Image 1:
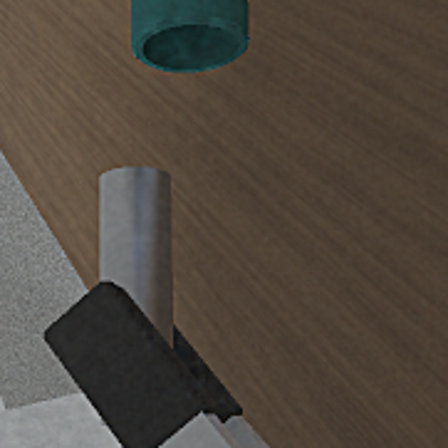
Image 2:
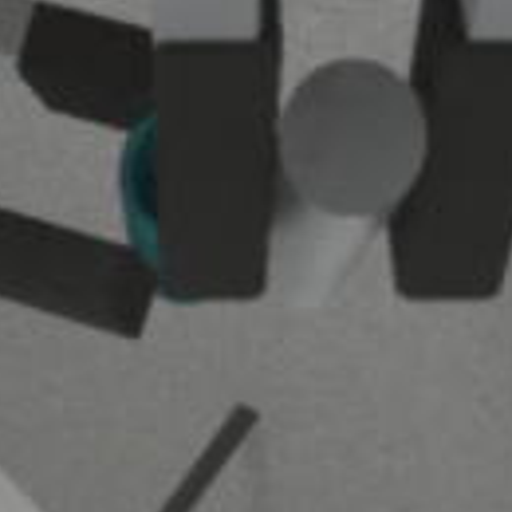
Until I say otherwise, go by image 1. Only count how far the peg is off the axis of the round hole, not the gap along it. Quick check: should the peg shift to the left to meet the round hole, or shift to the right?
It should shift to the right.

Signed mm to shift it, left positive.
-7.8 mm

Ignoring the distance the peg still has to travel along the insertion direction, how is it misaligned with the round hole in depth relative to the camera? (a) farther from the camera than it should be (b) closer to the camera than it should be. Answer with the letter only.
a

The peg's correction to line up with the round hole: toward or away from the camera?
Toward

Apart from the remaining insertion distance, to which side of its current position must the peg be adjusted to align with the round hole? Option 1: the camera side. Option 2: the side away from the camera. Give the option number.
1
